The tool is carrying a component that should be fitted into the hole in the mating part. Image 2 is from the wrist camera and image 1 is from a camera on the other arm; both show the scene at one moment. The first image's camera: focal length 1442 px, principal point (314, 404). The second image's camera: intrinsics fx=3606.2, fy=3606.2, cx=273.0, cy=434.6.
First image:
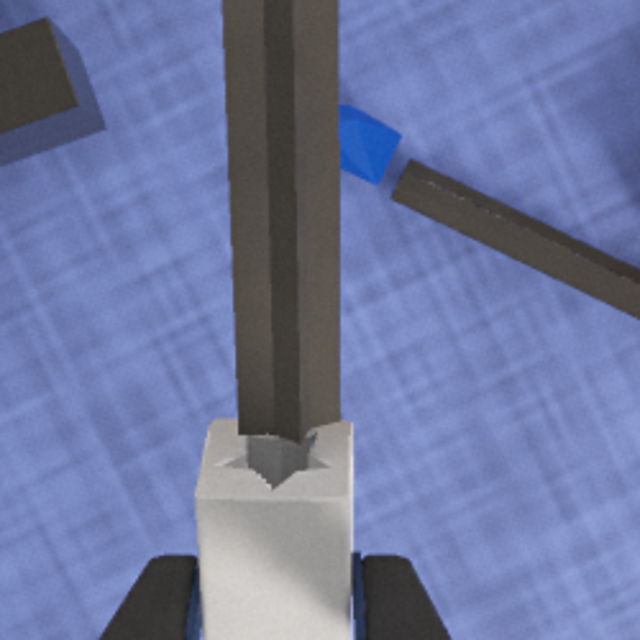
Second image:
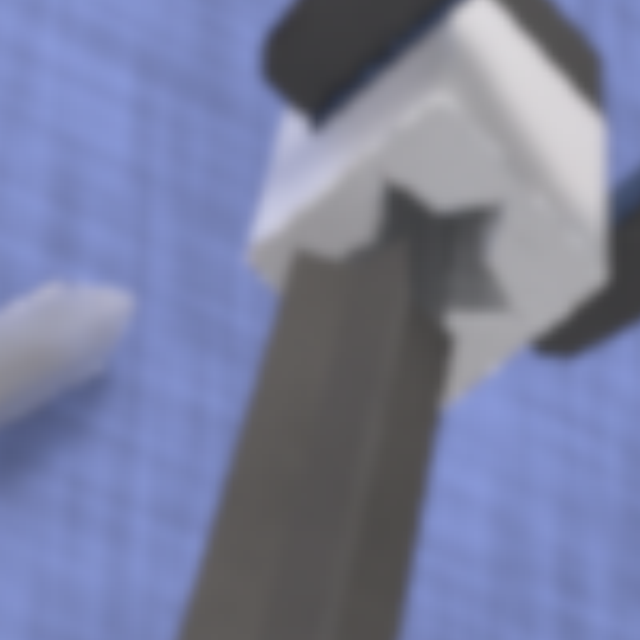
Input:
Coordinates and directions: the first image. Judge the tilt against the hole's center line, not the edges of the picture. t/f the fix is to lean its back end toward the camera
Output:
true

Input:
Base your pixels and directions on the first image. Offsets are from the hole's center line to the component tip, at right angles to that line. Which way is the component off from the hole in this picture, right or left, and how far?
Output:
Right, 1 mm

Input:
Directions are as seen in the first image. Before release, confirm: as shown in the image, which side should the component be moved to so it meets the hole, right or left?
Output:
Left

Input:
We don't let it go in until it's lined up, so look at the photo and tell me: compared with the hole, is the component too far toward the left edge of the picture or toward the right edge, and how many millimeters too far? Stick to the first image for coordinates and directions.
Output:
Toward the right edge, 1 mm

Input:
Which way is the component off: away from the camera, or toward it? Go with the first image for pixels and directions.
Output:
away

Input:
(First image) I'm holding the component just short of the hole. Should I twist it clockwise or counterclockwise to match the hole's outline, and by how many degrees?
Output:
Clockwise, 18.8 degrees.

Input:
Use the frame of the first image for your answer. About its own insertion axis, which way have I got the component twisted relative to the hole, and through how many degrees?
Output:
Counterclockwise, through 18.8 degrees.

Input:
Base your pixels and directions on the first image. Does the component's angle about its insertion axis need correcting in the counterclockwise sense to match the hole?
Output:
No.
